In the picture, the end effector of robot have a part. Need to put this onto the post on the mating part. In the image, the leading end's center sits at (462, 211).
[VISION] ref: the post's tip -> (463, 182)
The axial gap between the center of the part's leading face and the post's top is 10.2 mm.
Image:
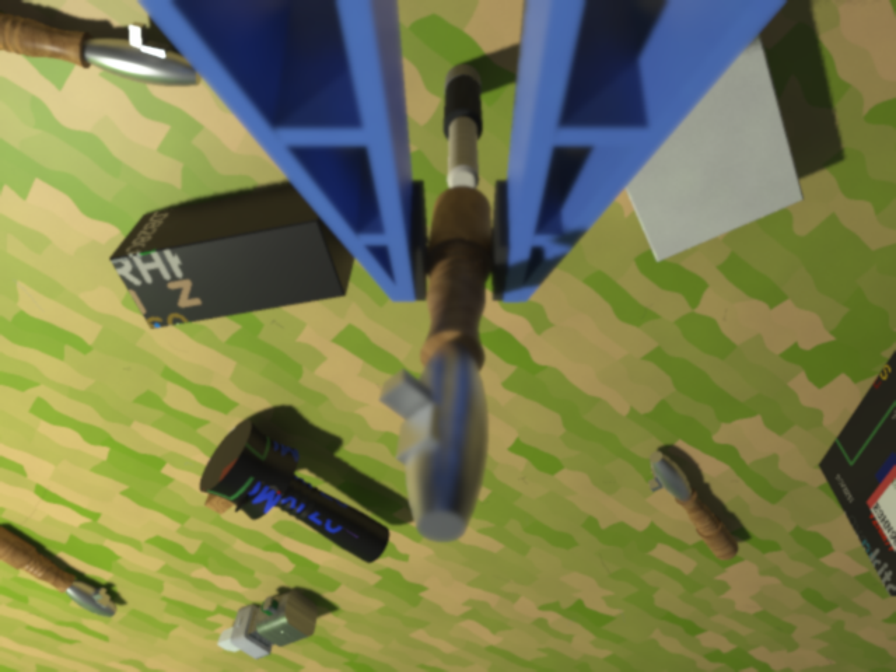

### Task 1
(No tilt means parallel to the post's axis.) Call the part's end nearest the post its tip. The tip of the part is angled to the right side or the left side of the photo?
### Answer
It is angled to the right side.
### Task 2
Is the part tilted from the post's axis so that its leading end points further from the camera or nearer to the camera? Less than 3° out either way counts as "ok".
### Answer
ok
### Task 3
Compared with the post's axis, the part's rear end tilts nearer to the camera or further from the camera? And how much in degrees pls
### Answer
0°
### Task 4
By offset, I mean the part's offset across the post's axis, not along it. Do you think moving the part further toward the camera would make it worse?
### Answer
No
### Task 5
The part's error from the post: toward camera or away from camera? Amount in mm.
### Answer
Away from camera, 2.4 mm.
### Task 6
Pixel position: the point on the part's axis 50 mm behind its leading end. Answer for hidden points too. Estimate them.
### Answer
(452, 353)
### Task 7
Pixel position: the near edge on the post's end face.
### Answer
(463, 171)
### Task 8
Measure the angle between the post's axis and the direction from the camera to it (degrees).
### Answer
25°
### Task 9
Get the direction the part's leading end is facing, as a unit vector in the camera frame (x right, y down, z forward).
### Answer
[0.05, -0.61, 0.79]
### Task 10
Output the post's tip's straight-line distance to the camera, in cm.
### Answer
16.3 cm
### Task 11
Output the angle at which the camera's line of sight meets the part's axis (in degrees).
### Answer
27°
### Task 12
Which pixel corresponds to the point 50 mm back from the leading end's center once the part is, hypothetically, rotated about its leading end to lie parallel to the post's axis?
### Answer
(462, 352)
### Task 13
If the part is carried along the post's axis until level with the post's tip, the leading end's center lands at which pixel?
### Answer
(462, 191)
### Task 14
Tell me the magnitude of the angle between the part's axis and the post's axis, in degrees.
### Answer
2°
